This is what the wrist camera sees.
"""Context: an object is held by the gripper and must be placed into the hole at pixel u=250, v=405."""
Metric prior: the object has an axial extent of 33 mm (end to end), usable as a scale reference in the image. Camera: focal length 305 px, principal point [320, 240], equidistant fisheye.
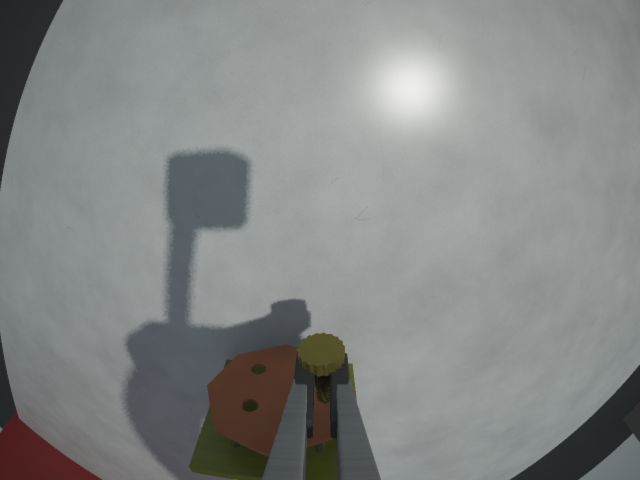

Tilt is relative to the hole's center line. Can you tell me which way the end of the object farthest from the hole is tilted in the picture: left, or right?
Left
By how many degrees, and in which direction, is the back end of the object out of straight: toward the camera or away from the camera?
4°, toward the camera
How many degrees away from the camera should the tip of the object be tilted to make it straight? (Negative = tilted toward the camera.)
-4°
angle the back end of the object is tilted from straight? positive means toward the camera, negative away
+4°
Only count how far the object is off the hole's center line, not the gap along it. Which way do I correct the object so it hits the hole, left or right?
left
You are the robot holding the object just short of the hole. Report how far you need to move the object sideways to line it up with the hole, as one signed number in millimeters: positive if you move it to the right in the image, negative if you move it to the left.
-36.5 mm
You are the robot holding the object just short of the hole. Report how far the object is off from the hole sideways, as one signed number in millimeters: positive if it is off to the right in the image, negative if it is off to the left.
+36.5 mm
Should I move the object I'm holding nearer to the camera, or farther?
I should move it farther.
